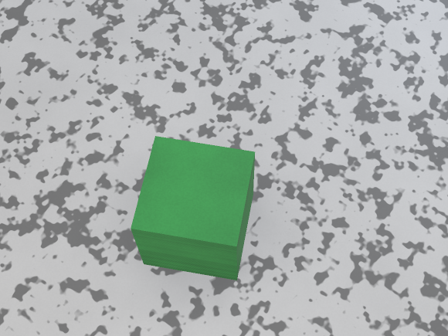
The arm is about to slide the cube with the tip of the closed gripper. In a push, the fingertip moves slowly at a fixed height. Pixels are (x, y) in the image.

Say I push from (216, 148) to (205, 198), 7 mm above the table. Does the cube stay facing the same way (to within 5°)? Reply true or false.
true
